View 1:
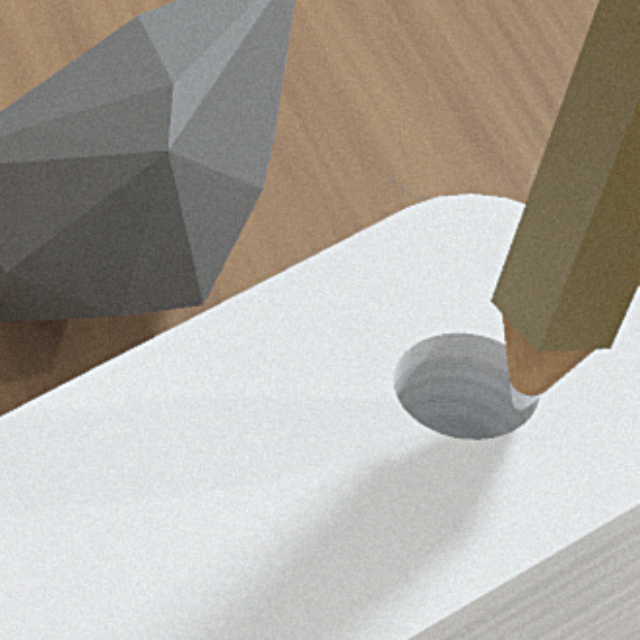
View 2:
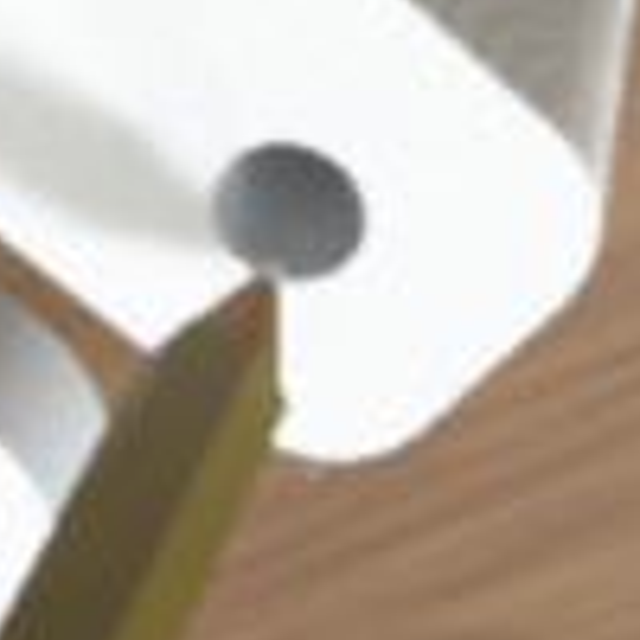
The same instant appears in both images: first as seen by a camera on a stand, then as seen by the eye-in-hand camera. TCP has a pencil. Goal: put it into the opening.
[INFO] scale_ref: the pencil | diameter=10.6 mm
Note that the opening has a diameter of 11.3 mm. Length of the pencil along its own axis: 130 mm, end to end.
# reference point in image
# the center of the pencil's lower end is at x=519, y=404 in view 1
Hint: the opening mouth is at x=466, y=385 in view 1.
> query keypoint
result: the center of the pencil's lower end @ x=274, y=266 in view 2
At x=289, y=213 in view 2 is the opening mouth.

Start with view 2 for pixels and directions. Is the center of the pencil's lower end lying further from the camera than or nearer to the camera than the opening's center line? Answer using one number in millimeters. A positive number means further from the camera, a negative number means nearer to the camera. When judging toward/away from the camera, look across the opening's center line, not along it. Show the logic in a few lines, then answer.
View 2: leading end at x=274, y=266, opening at x=289, y=213
View 1: leading end at x=519, y=404, opening at x=466, y=385
Let g be the gap along the axis, d the offset away from view 2's camera, and s the offset to the right in view 2
s ≈ 0.2 mm
In view 2 it looks 3.9 mm out along the axis: 0.51 g + 0.86 d = 3.9
In view 1 it looks -0.7 mm out along the axis: 0.68 g - 0.22 d + 0.69 s = -0.7
Solving: g = 0.2 mm, d = 4.4 mm
Answer: 4.4

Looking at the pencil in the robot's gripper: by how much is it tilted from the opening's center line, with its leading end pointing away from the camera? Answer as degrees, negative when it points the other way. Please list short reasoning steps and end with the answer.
Leading end at x=274, y=266
30 mm back along its center line: x=138, y=536
If it were straight, that would be at x=190, y=511
The difference has a component of 43.2 px further from the camera
At about 12.52 px/mm, that's 43.2 / 12.52 = 3.5 mm
Its rear end leans asin(3.5 / 30) = 7° that way, so its leading end points nearer to the camera
Answer: -7

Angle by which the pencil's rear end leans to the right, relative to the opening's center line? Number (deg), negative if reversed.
-5
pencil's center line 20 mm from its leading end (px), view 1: x=583, y=246
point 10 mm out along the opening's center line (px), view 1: x=485, y=295
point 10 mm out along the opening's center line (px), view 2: x=264, y=286
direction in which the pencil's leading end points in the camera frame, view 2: [0.22, -0.69, 0.69]
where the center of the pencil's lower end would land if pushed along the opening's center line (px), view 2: x=275, y=265
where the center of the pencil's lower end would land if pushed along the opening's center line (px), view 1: x=519, y=406
